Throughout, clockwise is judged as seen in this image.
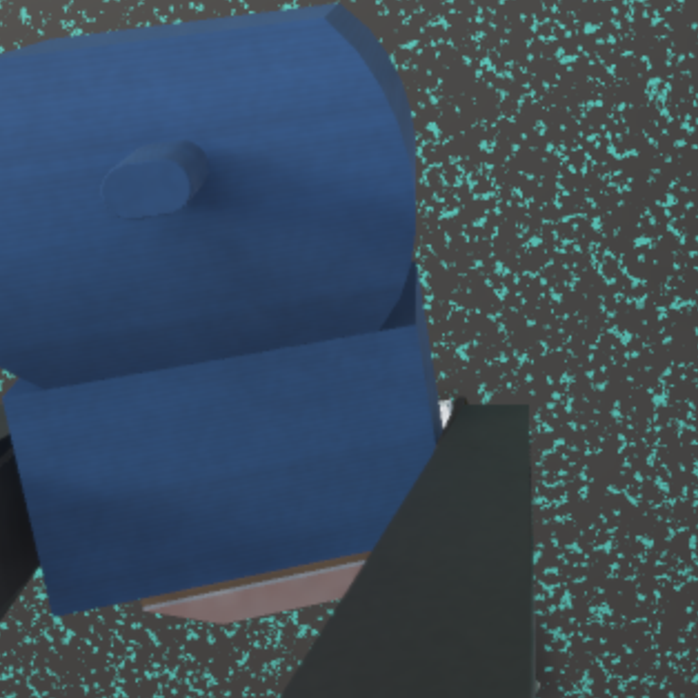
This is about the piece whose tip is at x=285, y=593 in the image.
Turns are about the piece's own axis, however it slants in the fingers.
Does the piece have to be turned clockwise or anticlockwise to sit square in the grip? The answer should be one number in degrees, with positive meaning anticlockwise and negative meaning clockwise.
-13
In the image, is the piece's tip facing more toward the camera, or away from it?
Away
